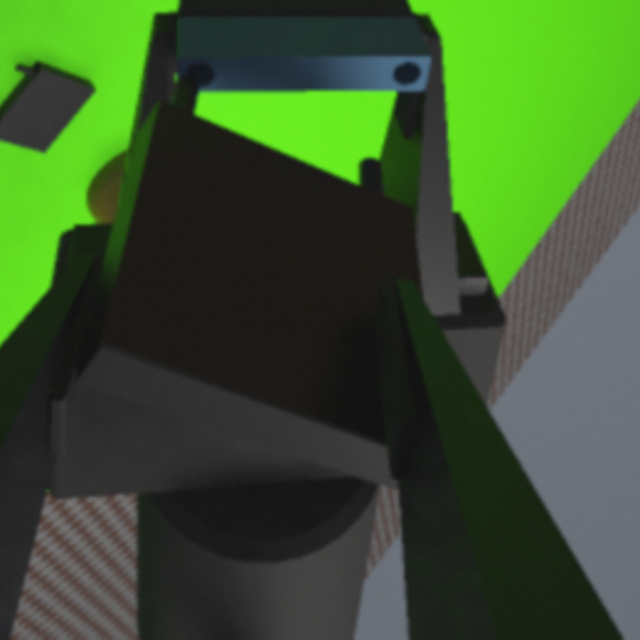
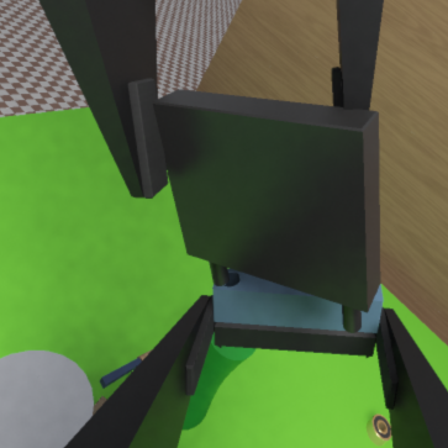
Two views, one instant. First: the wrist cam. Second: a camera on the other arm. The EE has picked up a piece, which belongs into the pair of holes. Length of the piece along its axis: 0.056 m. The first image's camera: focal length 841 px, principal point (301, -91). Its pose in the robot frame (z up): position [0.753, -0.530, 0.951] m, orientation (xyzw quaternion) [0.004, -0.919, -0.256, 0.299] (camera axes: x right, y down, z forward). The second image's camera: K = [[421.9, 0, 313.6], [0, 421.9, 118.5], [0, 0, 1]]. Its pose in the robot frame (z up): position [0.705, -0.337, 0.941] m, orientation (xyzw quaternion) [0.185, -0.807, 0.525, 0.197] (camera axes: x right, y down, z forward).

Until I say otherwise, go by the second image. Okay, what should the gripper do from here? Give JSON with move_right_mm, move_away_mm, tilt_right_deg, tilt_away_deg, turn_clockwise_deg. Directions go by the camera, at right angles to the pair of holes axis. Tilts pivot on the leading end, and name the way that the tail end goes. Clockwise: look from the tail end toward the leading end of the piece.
{"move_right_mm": 4.2, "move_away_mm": 9.7, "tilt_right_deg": 8, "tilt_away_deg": 1, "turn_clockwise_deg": -24}
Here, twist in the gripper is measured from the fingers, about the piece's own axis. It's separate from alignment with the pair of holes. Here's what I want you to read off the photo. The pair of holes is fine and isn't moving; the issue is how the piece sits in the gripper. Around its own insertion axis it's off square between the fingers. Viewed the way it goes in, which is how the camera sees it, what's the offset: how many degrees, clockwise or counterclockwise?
24.4 degrees clockwise
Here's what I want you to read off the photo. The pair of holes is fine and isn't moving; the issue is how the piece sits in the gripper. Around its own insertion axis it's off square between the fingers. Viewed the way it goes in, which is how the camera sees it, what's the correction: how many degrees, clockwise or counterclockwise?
24.4 degrees counterclockwise
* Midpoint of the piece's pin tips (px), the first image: (281, 124)
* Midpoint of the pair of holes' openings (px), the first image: (305, 74)
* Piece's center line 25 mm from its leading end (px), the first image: (275, 233)
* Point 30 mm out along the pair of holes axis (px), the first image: (329, 200)
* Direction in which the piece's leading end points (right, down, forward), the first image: [0.02, -0.49, 0.87]
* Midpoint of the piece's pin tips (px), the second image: (282, 302)
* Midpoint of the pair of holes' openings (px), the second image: (298, 283)
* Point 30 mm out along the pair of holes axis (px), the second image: (305, 194)
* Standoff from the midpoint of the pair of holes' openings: 2.8 mm
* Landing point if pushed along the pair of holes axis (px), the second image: (281, 310)
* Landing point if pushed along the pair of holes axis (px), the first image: (280, 114)
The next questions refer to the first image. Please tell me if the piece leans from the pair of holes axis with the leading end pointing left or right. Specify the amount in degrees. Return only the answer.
8.0° right
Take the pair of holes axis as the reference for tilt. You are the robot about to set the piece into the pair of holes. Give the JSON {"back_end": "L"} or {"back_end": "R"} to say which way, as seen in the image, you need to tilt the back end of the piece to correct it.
{"back_end": "R"}
